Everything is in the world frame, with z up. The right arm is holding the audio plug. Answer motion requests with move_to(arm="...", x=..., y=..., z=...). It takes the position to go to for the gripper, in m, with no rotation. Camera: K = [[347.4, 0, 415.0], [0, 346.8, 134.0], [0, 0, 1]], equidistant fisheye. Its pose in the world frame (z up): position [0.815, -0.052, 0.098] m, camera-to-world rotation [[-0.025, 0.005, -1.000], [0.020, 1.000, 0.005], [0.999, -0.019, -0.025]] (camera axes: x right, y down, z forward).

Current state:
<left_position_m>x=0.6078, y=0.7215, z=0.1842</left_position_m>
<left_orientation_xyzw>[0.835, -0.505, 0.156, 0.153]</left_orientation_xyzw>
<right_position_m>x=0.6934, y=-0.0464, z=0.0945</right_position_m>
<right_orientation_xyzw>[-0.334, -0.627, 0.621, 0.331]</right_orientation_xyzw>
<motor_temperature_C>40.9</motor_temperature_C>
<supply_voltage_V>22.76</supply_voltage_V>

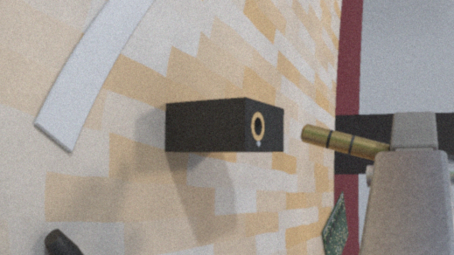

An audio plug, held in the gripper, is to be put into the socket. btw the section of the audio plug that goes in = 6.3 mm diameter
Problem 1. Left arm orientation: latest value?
[0.835, -0.505, 0.156, 0.153]
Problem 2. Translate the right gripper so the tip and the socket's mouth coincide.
move_to(arm="right", x=0.6892, y=-0.0489, z=0.0755)
